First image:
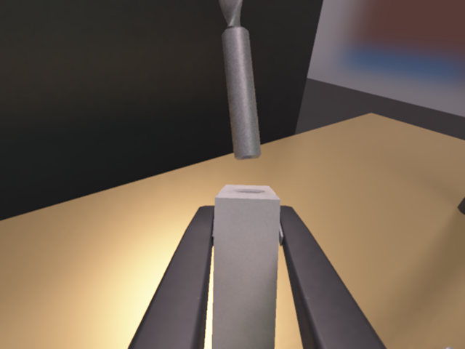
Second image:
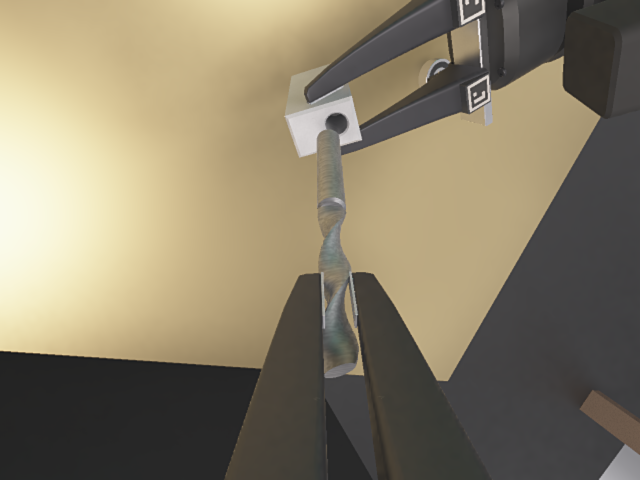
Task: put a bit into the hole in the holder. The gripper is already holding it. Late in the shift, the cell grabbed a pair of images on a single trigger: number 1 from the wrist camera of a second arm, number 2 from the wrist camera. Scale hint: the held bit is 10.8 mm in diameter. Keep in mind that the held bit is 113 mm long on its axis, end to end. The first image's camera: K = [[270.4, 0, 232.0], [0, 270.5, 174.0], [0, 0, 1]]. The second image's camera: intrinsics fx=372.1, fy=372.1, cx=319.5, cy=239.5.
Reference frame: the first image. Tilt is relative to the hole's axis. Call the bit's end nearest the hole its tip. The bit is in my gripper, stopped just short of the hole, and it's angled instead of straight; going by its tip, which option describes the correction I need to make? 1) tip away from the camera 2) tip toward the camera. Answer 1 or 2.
1
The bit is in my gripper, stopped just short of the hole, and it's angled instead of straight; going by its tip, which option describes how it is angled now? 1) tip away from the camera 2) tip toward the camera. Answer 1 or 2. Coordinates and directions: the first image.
2
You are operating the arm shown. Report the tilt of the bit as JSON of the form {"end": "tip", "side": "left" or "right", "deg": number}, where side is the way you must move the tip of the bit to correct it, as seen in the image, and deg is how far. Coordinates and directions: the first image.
{"end": "tip", "side": "left", "deg": 7.7}
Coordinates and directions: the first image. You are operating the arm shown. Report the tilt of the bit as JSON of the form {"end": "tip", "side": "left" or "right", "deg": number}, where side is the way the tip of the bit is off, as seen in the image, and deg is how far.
{"end": "tip", "side": "right", "deg": 7.7}
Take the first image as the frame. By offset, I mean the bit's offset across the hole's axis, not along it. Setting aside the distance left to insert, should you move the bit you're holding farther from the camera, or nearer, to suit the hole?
Nearer
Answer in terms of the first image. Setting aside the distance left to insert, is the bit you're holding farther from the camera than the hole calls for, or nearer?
Farther
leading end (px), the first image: (248, 158)
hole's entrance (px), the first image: (248, 190)
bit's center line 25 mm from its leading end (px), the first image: (241, 96)
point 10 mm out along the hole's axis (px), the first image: (249, 164)
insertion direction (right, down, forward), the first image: [-0.03, 1.00, 0.06]
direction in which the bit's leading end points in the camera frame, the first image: [0.10, 0.99, 0.01]
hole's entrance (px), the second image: (336, 124)
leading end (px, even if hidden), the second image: (328, 138)
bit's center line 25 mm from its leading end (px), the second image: (329, 169)
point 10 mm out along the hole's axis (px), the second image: (337, 132)
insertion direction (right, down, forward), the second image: [-0.02, -0.61, 0.79]
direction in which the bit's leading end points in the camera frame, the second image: [-0.01, -0.72, 0.70]
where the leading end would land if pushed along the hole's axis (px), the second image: (327, 128)
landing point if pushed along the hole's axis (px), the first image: (247, 189)
